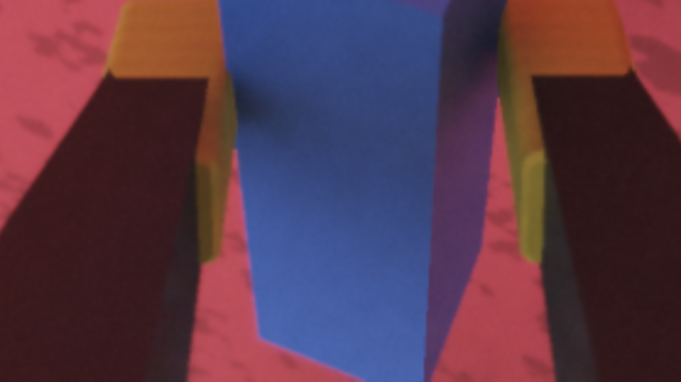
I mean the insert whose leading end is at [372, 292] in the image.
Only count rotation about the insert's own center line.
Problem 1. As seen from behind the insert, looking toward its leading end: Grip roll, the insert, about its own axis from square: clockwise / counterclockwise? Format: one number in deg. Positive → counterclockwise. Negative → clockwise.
-22
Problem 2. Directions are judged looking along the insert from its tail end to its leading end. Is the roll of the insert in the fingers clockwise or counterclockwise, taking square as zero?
Clockwise
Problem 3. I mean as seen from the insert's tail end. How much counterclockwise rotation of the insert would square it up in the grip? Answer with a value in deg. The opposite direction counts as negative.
22
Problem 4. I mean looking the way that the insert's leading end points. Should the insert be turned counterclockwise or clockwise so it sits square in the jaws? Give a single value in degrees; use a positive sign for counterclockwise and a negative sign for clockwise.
22
